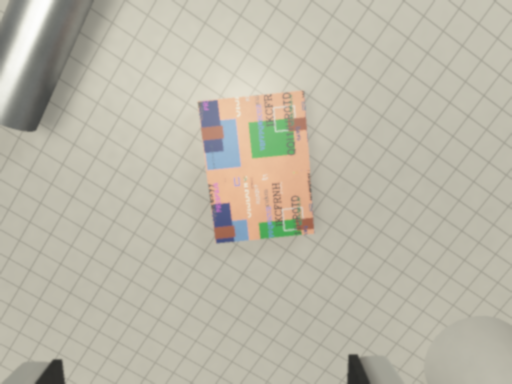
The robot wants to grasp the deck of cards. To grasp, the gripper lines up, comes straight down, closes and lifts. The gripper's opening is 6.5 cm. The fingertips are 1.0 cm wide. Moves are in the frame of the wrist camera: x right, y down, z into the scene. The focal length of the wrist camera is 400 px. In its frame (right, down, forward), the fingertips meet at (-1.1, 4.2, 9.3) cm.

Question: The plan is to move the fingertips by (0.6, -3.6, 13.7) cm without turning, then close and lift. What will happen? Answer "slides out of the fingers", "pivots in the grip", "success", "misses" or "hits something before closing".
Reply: misses
